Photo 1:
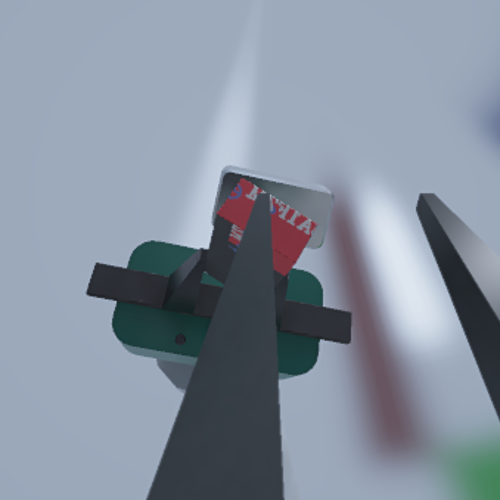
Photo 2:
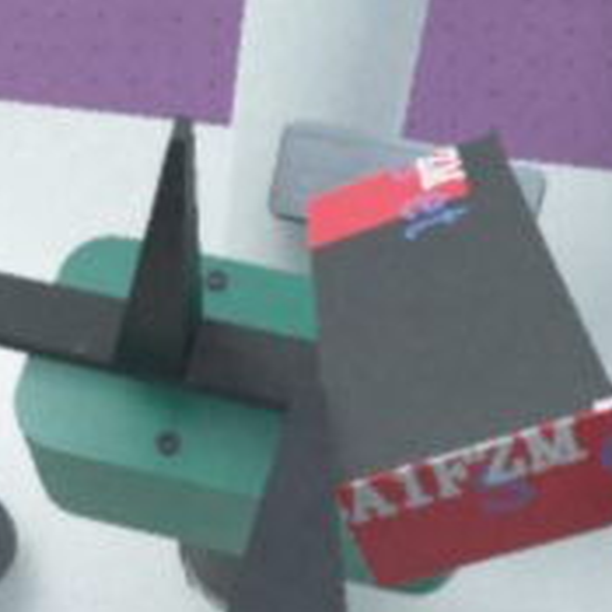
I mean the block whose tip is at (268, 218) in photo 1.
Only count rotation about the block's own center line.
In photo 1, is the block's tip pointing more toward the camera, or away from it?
toward
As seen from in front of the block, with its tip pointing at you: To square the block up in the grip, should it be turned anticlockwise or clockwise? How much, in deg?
22° anticlockwise
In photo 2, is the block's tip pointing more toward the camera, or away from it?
away
